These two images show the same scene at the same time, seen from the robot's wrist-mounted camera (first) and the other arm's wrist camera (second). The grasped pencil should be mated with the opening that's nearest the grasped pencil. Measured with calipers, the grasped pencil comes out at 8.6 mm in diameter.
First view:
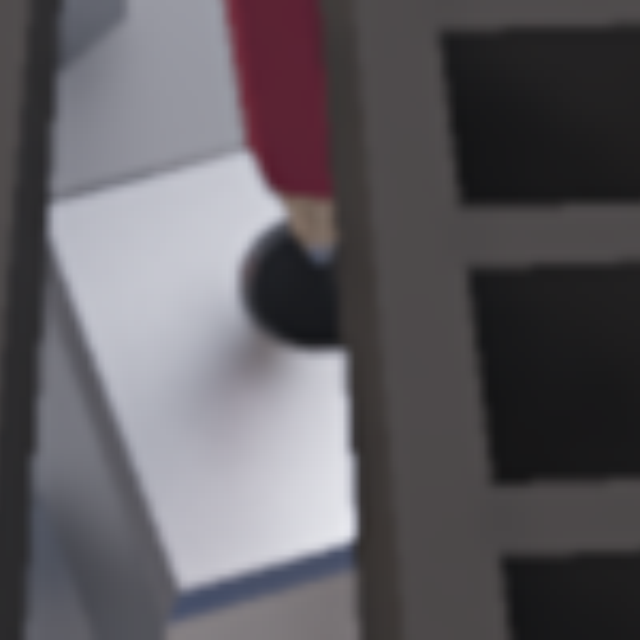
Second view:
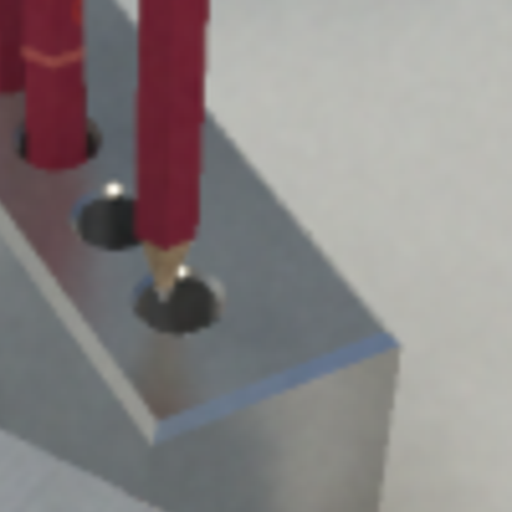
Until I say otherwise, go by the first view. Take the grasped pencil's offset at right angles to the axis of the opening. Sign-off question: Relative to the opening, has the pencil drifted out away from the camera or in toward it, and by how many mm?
Out away from the camera, 1.8 mm
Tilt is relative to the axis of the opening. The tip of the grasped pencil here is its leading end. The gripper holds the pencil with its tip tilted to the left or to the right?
The tip is tilted to the right.
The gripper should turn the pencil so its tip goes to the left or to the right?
So the tip goes to the left.
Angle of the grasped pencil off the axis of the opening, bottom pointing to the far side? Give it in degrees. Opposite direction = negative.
0
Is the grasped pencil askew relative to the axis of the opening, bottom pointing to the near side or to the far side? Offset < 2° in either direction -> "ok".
ok
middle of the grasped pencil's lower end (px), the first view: (321, 257)
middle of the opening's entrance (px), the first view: (322, 281)
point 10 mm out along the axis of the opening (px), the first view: (327, 208)
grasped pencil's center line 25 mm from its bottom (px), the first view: (296, 59)
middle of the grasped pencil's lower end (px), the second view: (163, 300)
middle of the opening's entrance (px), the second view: (178, 299)
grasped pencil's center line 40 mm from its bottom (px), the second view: (172, 60)
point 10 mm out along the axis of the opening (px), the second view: (180, 239)
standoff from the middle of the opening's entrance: 0.2 mm
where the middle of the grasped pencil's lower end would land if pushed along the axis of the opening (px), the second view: (163, 301)
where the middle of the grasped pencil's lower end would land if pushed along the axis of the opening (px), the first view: (321, 258)
